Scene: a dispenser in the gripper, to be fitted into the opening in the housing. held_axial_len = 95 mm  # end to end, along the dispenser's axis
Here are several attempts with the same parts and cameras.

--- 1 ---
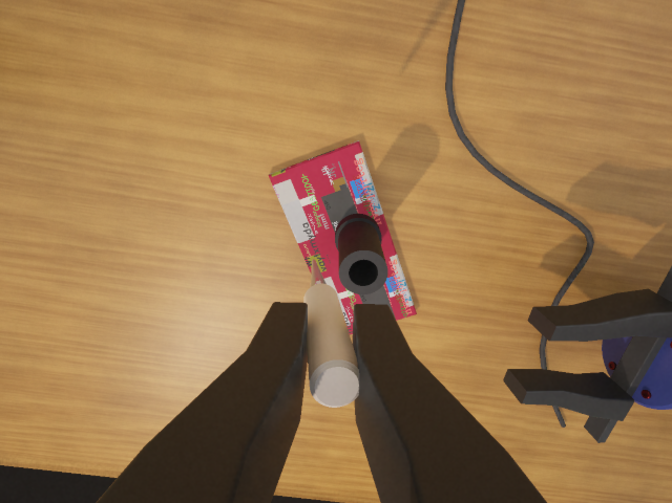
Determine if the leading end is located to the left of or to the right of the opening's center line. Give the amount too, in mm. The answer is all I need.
Left, 23 mm
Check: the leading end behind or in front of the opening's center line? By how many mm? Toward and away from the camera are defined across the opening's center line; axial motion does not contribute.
In front, 17 mm
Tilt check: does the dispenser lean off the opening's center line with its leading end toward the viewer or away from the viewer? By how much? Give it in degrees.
Away, 8°
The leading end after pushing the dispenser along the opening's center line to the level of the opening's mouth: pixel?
[316, 242]
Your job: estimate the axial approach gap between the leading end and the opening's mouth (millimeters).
22 mm

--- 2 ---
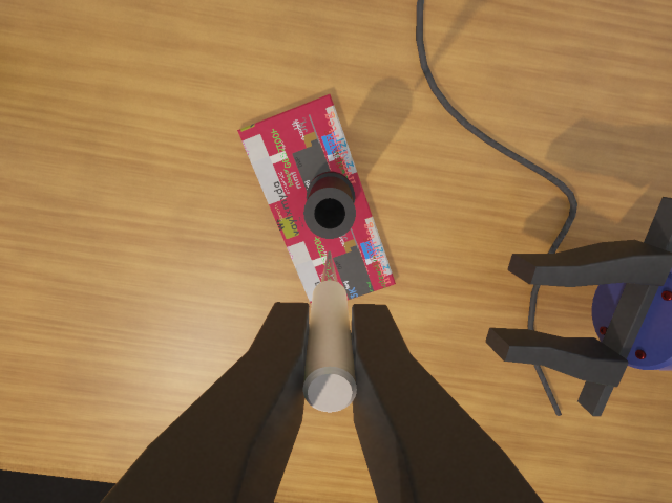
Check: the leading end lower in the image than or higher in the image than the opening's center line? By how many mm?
Lower, 13 mm
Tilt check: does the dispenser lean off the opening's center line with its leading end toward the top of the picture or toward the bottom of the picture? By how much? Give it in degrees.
0°
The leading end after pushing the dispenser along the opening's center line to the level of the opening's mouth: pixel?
[329, 239]
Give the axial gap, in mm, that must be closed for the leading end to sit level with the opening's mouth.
Can't tell exactly when looking along the axis: roughly 17 to 36 mm. A look from the side would settle it.

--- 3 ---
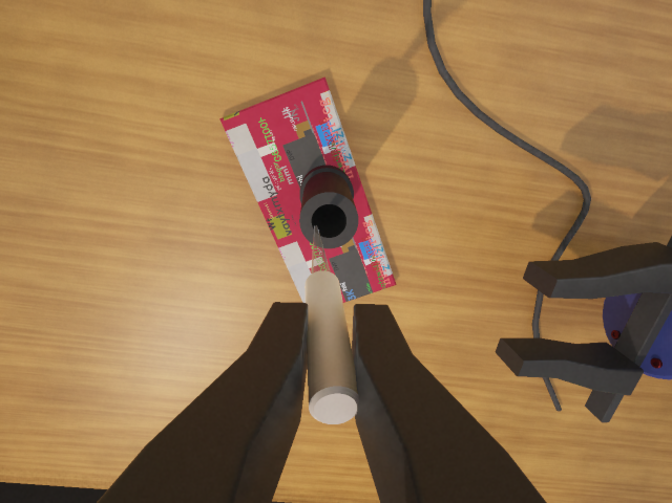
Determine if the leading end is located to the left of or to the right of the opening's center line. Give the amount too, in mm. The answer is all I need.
Left, 6 mm
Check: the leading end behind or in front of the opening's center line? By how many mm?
Behind, 2 mm
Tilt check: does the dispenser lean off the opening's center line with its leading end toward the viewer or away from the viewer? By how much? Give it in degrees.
Toward, 5°
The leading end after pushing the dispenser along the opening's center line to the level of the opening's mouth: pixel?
[315, 226]
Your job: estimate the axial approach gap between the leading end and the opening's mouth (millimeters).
0 mm

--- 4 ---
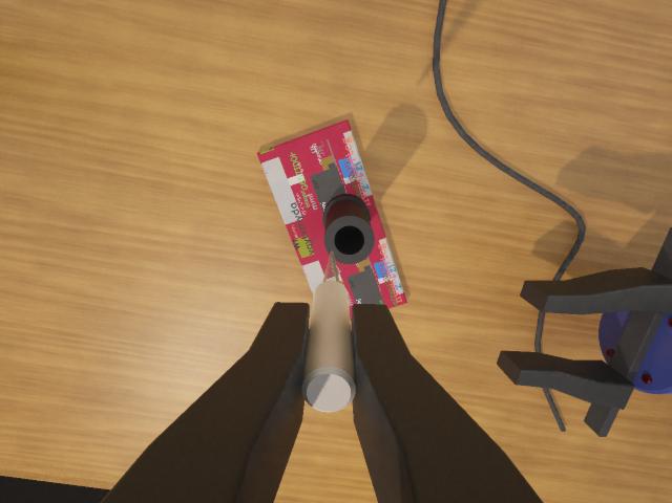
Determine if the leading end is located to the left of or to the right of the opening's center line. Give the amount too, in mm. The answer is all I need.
Left, 8 mm
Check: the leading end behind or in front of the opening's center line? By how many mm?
In front, 1 mm
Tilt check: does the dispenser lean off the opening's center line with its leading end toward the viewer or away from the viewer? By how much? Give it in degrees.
0°
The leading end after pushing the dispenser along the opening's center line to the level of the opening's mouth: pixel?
[332, 238]
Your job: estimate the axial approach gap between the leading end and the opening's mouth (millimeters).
23 mm

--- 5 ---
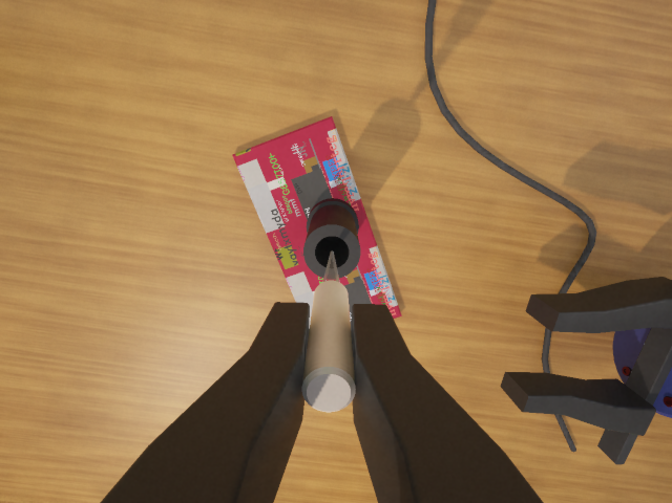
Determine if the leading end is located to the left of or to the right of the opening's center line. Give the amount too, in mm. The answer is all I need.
0 mm
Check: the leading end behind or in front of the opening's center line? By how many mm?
0 mm
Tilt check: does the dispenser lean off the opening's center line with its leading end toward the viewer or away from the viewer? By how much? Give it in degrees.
0°
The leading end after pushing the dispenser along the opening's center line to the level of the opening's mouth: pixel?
[332, 252]
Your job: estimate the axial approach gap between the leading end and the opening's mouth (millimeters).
0 mm
